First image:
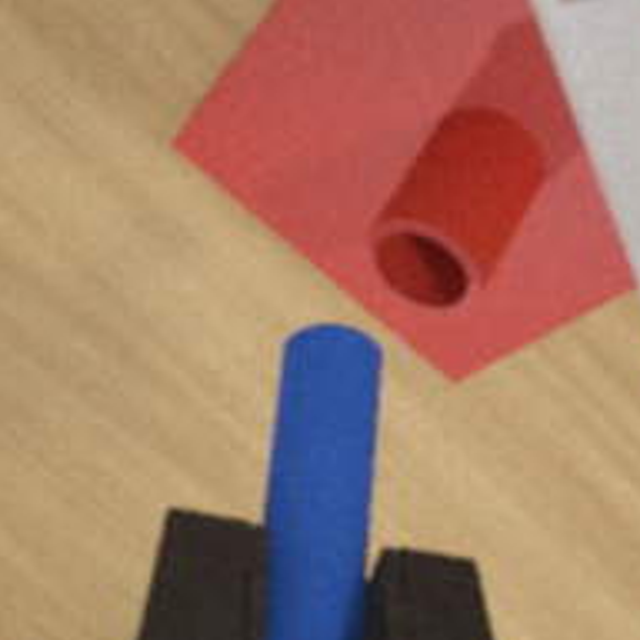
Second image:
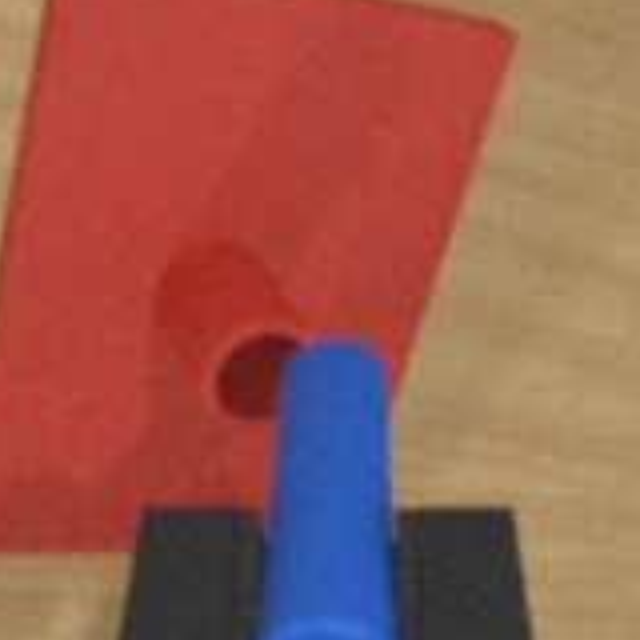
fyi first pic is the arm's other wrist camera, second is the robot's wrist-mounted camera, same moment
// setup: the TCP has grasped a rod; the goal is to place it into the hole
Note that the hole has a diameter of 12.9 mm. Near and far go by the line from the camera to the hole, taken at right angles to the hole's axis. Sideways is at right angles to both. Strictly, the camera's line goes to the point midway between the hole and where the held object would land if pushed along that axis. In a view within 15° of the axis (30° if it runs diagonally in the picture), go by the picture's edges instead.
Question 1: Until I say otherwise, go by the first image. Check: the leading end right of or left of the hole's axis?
Left
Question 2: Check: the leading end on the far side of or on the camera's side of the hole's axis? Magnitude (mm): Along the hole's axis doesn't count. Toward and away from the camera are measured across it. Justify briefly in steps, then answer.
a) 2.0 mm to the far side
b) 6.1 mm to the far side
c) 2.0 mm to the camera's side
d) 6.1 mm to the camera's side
The first image: leading end at (333, 346), hole at (420, 271)
The second image: leading end at (334, 380), hole at (264, 377)
Let g be the gap along the axis, d the offset away from the first image's camera, and s the offset to the right in the first image
s ≈ -4.5 mm
In the first image it looks 13.5 mm out along the axis: 0.77 g + 0.64 d + 0.01 s = 13.5
In the second image it looks 4.7 mm out along the axis: 0.6 g - 0.72 d - 0.36 s = 4.7
Solving: g = 12.5 mm, d = 6.1 mm
Answer: b
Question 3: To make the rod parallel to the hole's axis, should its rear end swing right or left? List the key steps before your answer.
Leading end at (333, 346)
30 mm back along its center line: (311, 572)
If it were straight, that would be at (217, 536)
The difference has a component of 99.8 px right
At about 8.88 px/mm, that's 99.8 / 8.88 = 11.2 mm
Its rear end leans asin(11.2 / 30) = 22° that way, so its leading end points left
Answer: Left
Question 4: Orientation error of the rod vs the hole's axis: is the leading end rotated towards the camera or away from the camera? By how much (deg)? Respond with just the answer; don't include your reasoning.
0°
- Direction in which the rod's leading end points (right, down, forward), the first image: [0.09, -0.88, 0.46]
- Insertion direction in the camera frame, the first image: [0.44, -0.74, 0.50]
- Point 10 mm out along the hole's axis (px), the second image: (290, 419)
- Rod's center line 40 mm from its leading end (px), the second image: (327, 609)
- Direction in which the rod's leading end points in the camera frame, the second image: [0.00, -0.52, 0.86]
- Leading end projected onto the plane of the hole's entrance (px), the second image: (298, 329)
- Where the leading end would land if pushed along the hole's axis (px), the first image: (375, 278)
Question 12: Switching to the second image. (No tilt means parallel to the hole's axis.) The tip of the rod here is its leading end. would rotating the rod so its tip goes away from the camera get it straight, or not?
no
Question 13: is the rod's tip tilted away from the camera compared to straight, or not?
yes
